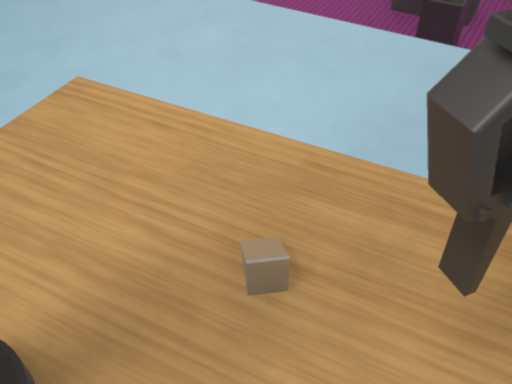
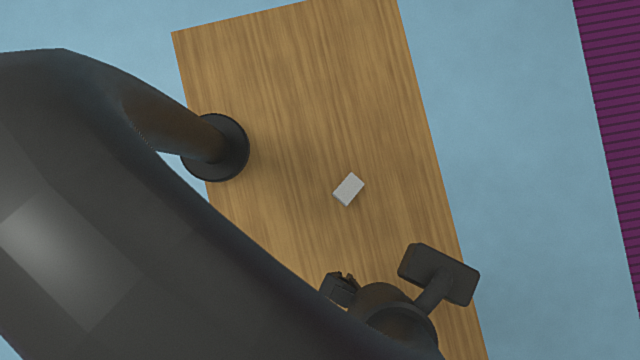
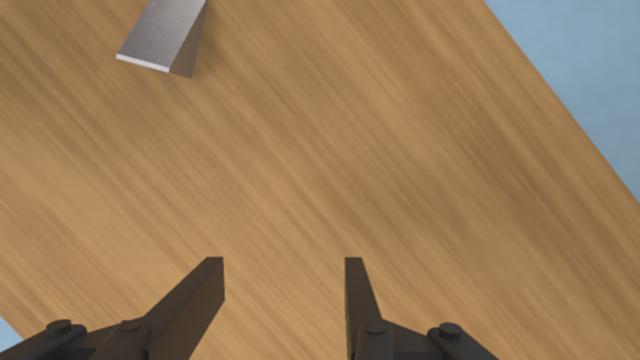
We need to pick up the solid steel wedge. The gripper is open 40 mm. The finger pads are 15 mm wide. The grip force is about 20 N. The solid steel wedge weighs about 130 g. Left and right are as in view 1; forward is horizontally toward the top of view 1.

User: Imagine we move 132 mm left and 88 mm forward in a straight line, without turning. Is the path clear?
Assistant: Yes.
